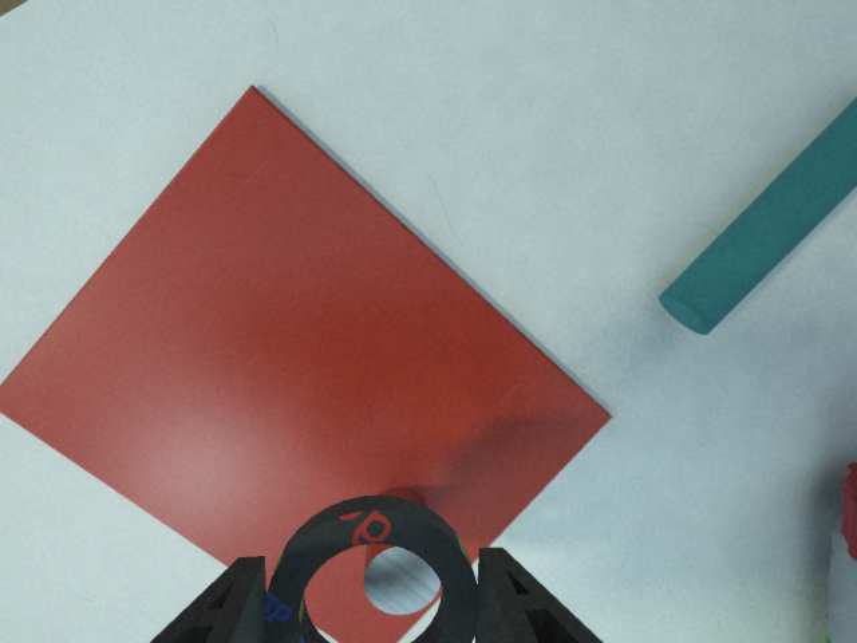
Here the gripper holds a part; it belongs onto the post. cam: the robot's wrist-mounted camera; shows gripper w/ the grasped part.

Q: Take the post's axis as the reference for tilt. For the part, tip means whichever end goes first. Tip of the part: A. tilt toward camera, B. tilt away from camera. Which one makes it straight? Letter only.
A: A
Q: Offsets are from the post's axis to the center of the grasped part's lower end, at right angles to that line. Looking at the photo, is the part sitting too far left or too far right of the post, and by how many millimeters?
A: Too far left, 4.6 mm
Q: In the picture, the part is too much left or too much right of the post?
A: Too much left
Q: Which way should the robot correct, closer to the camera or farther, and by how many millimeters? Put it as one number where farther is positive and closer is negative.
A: +5.1 mm
